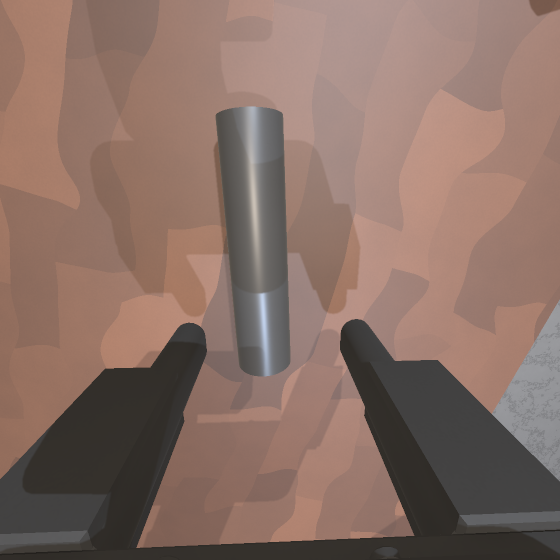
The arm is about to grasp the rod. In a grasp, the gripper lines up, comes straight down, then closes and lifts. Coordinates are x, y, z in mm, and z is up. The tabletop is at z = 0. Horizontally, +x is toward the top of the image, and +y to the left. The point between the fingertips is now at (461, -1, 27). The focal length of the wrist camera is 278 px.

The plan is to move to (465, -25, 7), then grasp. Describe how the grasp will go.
A finger hits the rod on the way in.

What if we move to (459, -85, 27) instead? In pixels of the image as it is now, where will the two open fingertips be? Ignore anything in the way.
(381, 341) and (509, 338)

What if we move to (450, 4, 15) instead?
(204, 348) and (324, 345)
